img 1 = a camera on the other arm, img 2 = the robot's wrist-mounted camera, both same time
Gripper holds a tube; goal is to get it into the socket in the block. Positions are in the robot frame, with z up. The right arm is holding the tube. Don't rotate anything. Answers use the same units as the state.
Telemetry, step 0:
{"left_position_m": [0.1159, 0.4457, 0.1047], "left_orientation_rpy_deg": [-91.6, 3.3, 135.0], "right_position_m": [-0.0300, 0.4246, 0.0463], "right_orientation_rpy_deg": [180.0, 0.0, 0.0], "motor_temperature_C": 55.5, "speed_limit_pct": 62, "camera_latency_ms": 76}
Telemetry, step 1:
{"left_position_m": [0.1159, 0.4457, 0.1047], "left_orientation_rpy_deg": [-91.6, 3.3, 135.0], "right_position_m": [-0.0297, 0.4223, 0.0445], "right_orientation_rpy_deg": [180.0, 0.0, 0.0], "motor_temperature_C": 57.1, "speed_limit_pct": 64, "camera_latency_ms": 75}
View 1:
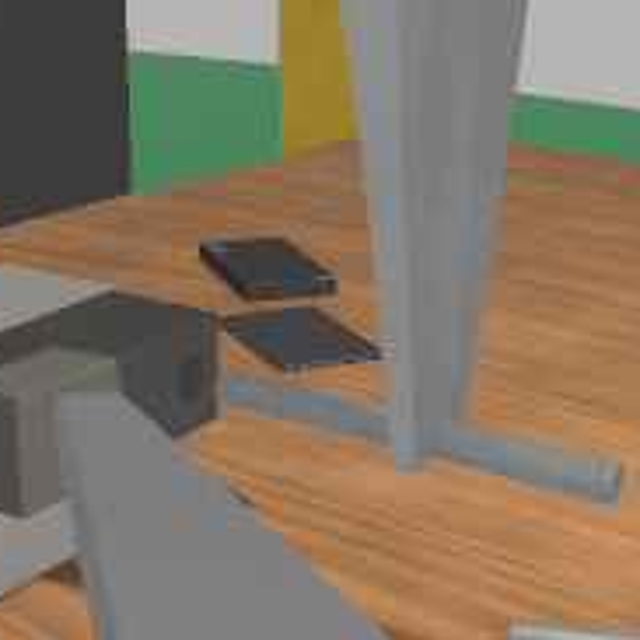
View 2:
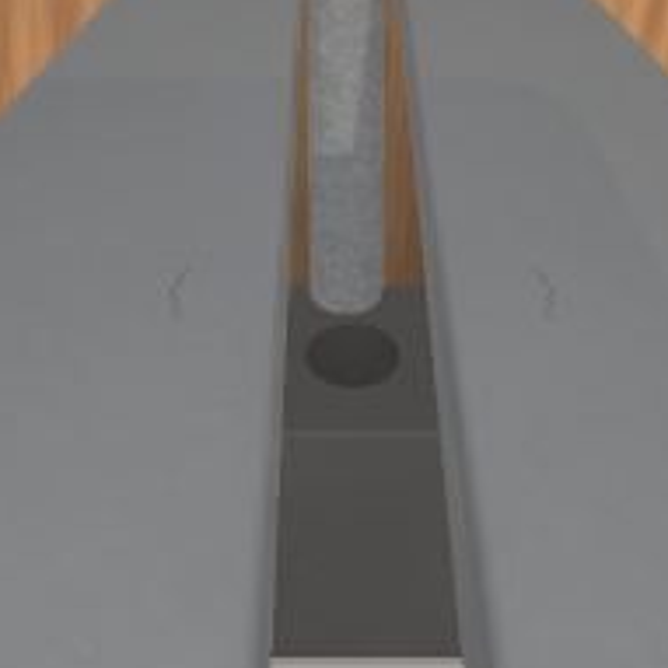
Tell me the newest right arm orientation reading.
[180.0, 0.0, 0.0]

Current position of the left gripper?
[0.1159, 0.4457, 0.1047]

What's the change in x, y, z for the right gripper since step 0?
[0.0003, -0.0023, -0.0018]
